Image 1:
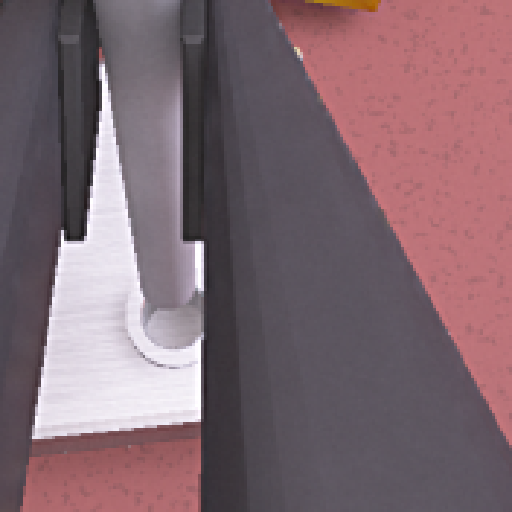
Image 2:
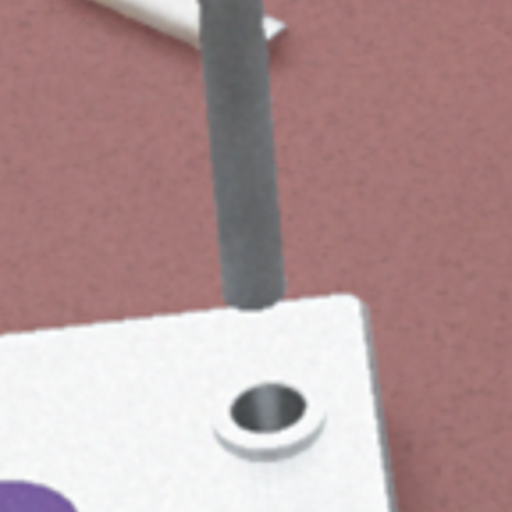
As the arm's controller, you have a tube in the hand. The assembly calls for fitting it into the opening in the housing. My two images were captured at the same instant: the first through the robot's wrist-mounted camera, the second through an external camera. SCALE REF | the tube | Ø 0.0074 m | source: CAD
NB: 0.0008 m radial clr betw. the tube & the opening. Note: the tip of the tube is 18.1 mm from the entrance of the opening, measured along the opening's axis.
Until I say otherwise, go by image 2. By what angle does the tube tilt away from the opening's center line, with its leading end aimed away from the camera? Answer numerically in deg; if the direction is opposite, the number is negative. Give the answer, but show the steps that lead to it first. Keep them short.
If it were straight, the tube would be seen about 50° from end-on
It's seen about 50° from end-on
Its tail end leans 50 - 50 = 0°
Final answer: 0

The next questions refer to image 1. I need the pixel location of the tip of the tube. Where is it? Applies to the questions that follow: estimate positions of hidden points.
(167, 280)

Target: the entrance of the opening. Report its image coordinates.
(174, 314)

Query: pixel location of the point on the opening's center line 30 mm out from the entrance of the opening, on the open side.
(168, 262)

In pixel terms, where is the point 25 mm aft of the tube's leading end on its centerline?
(162, 232)

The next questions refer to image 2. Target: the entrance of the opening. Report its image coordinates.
(268, 407)

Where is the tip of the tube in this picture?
(254, 292)

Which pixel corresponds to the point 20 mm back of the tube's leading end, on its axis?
(243, 156)

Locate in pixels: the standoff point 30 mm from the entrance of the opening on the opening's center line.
(251, 210)

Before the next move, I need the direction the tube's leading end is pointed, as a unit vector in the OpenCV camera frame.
[-0.01, 0.87, 0.49]

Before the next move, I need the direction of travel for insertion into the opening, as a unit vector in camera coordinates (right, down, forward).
[-0.01, 0.87, 0.50]

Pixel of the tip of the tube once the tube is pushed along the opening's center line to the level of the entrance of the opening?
(264, 410)

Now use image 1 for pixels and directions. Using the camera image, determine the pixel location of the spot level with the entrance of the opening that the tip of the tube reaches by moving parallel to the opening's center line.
(171, 310)

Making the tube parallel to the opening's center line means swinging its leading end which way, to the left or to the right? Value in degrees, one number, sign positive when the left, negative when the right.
0
